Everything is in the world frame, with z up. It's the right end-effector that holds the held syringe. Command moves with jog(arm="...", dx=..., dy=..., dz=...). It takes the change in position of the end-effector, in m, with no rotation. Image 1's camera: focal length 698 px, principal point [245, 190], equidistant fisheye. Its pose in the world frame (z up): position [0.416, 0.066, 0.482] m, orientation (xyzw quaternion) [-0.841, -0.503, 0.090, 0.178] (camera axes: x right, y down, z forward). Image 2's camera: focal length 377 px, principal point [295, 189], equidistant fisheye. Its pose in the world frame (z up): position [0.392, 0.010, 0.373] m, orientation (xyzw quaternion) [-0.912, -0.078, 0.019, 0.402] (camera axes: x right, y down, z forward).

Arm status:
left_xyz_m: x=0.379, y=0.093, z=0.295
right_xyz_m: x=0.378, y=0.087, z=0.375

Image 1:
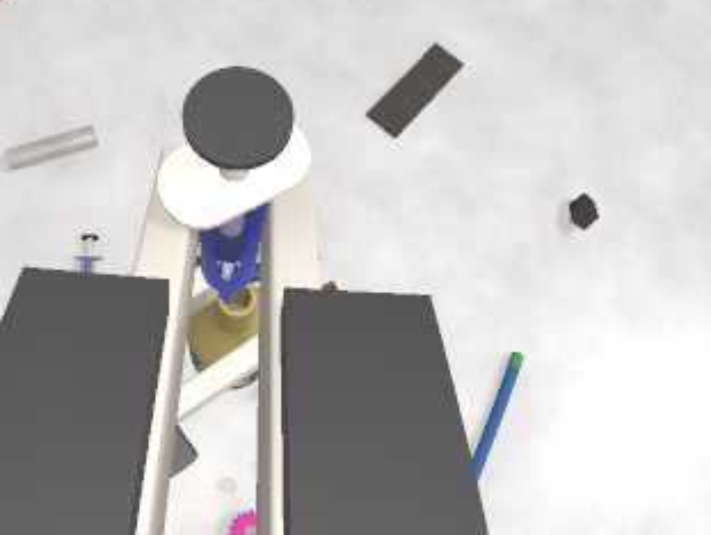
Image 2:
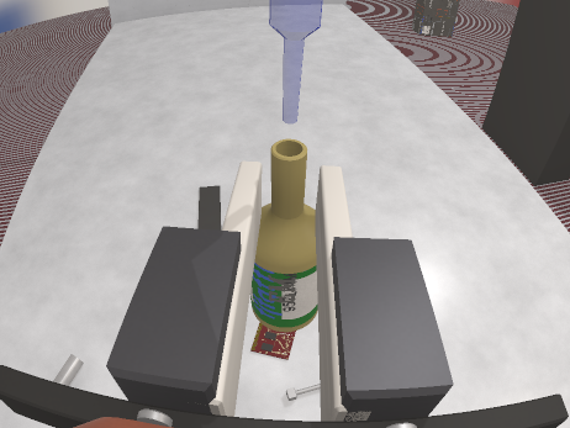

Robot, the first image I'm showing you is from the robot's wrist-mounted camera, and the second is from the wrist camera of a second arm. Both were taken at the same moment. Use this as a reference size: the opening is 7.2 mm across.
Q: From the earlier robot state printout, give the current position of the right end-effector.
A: x=0.378, y=0.087, z=0.375

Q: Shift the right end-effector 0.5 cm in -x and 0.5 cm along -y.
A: jog(arm="right", dx=-0.005, dy=-0.005, dz=0.000)
